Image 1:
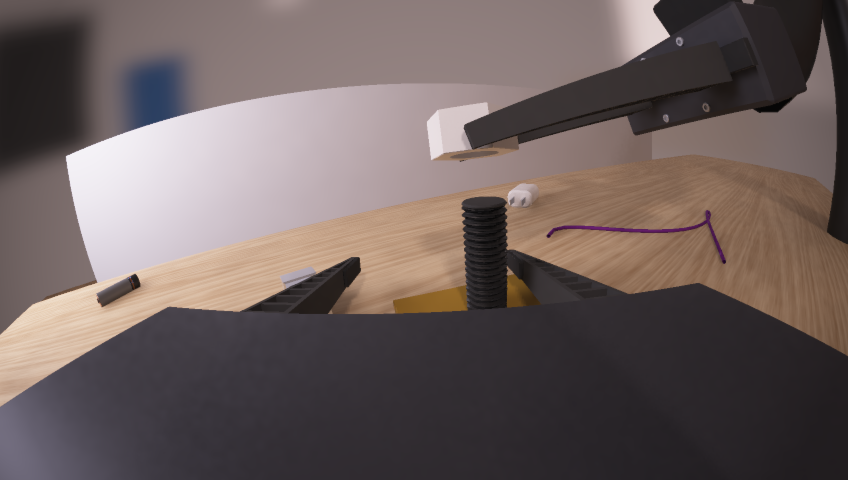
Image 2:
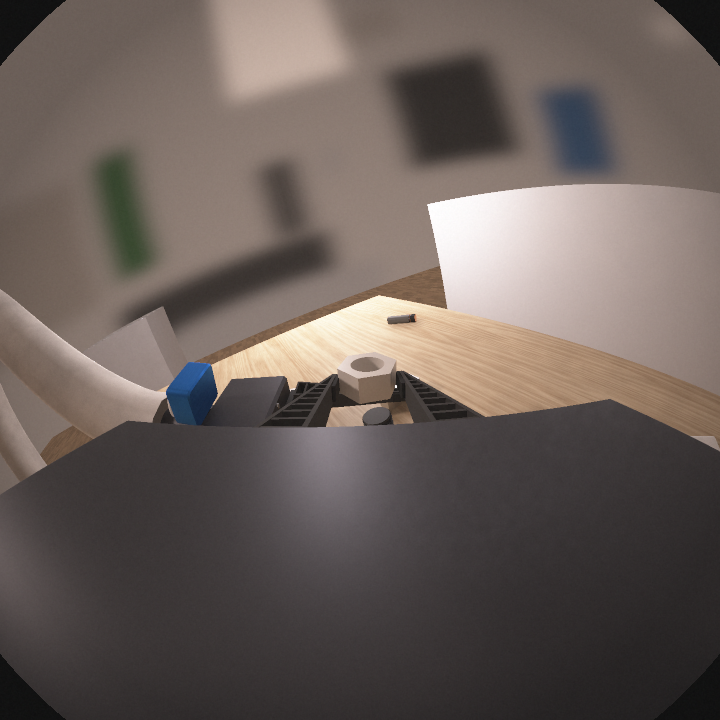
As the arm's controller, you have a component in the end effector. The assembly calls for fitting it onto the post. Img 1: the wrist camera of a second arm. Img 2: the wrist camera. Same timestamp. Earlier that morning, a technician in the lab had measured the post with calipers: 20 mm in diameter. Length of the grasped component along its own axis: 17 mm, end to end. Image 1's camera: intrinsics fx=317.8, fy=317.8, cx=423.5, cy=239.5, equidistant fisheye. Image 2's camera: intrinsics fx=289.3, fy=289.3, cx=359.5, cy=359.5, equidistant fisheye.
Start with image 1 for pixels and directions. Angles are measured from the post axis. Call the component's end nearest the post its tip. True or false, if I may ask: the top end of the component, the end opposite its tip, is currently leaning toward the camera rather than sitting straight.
False
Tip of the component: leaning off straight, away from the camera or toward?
Toward
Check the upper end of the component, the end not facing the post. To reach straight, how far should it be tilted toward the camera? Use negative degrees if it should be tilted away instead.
11°
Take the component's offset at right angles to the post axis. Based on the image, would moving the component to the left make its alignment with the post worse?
Yes
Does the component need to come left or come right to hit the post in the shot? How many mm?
Right, 2.8 mm
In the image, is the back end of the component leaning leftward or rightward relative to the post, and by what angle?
Leftward, 3°
